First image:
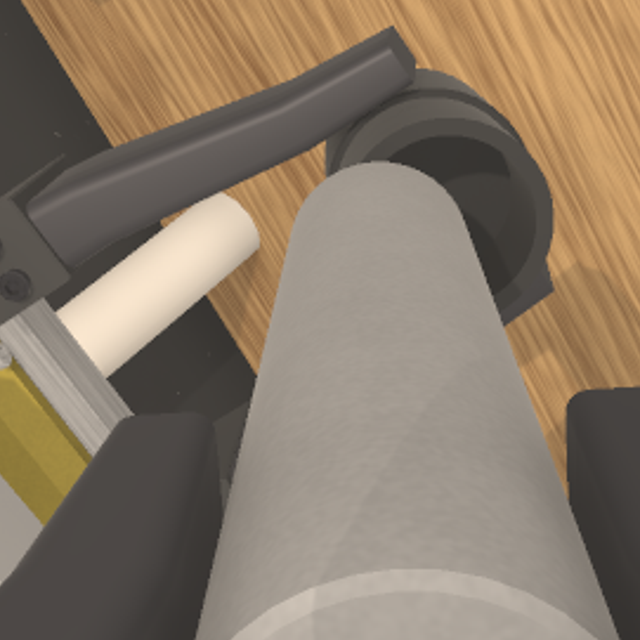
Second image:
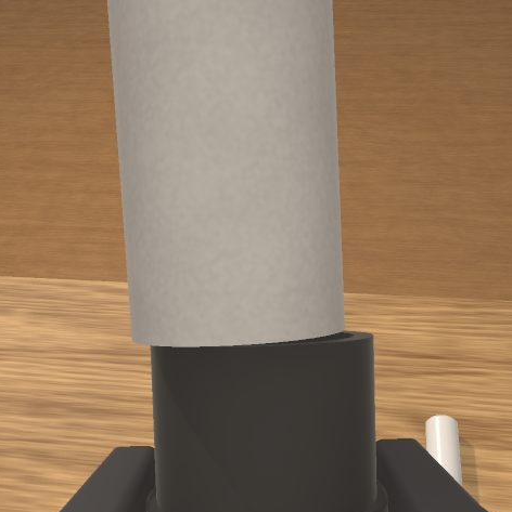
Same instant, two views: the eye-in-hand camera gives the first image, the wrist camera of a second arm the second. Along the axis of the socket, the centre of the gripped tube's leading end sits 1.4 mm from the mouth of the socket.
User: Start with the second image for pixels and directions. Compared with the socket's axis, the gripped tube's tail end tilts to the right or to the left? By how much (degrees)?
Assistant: left, 1°
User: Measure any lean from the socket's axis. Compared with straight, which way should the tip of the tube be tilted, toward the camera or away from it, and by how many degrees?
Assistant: Toward the camera, 2°
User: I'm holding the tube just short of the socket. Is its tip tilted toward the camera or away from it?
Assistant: Away from the camera.
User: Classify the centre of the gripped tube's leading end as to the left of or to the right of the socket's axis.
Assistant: left
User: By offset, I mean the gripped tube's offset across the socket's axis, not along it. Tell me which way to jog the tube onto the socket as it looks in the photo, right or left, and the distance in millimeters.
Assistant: Right, 3.0 millimeters
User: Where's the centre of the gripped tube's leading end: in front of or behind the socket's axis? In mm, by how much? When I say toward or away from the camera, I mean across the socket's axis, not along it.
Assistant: in front, 10.3 mm
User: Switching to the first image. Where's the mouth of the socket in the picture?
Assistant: [447, 223]
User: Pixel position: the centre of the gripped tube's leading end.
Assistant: [379, 249]
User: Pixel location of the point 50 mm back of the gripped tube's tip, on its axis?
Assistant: [386, 376]
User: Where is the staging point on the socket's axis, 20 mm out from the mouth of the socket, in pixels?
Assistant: [465, 260]
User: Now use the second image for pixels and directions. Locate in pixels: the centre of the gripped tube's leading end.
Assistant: [238, 332]
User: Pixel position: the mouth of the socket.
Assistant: [261, 336]
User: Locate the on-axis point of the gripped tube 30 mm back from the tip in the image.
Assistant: [225, 86]
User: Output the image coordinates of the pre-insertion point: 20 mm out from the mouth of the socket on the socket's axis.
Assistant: [257, 198]
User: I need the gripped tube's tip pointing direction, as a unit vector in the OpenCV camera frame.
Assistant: [0.05, 1.00, 0.08]
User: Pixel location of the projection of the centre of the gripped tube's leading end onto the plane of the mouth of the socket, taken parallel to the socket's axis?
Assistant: [239, 343]
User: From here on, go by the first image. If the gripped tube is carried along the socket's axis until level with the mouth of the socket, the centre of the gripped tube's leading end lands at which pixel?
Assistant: [378, 247]
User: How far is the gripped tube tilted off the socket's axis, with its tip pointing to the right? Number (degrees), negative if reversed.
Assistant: 2
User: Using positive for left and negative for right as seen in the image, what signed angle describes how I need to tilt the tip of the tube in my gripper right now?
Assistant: 2°
